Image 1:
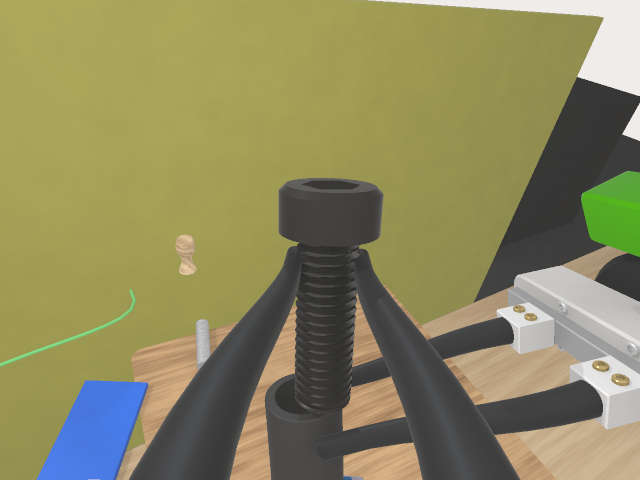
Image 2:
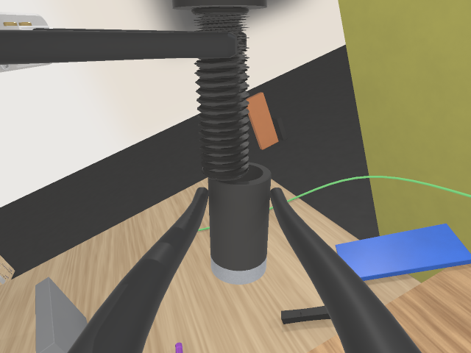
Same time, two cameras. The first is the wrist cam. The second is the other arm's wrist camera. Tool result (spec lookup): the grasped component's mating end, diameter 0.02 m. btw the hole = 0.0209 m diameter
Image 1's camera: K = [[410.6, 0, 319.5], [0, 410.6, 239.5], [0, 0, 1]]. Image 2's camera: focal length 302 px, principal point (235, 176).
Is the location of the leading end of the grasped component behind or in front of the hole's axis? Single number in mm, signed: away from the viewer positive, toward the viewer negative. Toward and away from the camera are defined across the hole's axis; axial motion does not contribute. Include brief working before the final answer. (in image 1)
Image 1: tip at (322, 395), hole at (303, 394)
Image 2: tip at (225, 170), hole at (239, 172)
Let g be the gap along the axis, d the offset away from image 1's camera, and s the offset to the right in image 1
s ≈ 6.7 mm
In image 1 it looks -1.0 mm out along the axis: 0.8 g + 0.6 d - 0.02 s = -1.0
In image 2 it looks -6.0 mm across the axis (right is positive): 0.99 d - 0.1 s = -6.0
Solving: g = 3.0 mm, d = -5.4 mm
So: -5.4
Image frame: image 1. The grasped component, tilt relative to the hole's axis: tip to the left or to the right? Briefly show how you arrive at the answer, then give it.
Tip at (322, 395)
50 mm back along its center line: (328, 260)
If it were straight, that would be at (317, 259)
The difference has a component of 10.3 px to the right
At about 3.2 px/mm, that's 10.3 / 3.2 = 3.2 mm
Its rear end leans asin(3.2 / 50) = 4° that way, so its tip points to the left
So: left
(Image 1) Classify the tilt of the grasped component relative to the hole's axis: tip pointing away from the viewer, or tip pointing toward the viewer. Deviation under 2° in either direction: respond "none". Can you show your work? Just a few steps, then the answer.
If it were straight, the grasped component would be seen about 53° from end-on
It's seen about 52° from end-on
Its rear end leans 53 - 52 = 1° toward the viewer, so its tip points away from the viewer
So: none
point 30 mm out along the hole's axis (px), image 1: (299, 319)
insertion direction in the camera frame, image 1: [0.03, 0.96, 0.28]
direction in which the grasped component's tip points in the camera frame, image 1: [-0.03, 0.96, 0.29]
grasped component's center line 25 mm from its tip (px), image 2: (223, 111)
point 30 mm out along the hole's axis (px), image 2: (240, 102)
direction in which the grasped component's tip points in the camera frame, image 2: [0.01, 0.90, 0.45]
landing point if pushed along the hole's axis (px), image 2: (225, 177)
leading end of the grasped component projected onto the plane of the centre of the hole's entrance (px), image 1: (322, 403)
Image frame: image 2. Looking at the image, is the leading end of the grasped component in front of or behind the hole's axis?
in front
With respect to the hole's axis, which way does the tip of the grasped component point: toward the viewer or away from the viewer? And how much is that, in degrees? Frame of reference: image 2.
away, 4°
